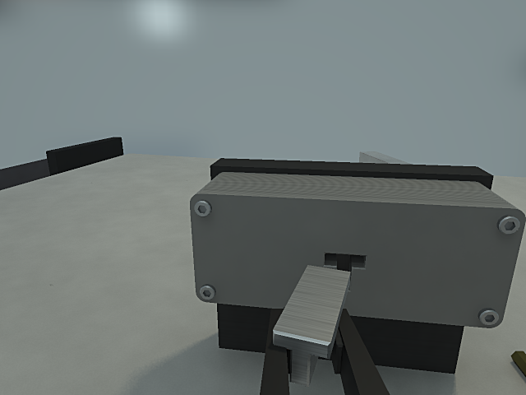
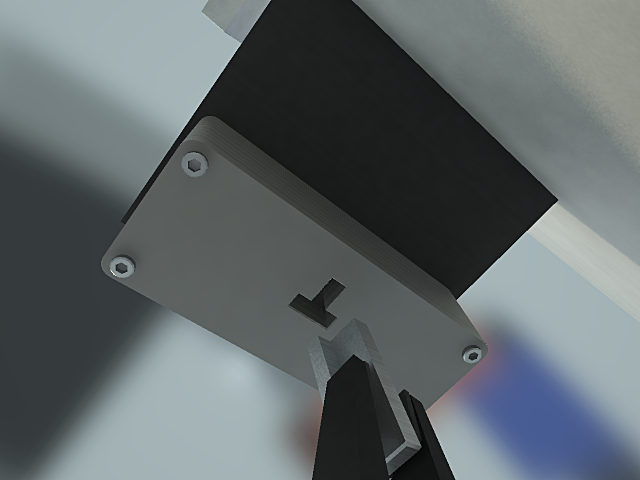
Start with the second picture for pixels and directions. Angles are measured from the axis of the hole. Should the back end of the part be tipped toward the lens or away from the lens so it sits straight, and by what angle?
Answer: Toward the lens, 8.7°

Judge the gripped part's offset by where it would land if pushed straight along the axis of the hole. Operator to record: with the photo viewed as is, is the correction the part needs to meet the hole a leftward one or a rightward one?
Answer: Leftward

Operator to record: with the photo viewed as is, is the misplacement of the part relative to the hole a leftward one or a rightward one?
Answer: Rightward

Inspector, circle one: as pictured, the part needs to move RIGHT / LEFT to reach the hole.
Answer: Left

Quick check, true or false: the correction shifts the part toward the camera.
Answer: True

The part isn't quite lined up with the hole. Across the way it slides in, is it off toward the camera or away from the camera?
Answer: away

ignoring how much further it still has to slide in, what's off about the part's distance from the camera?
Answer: it's too far

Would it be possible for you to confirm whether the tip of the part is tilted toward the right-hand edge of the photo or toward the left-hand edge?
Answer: It is tilted toward the left-hand edge.
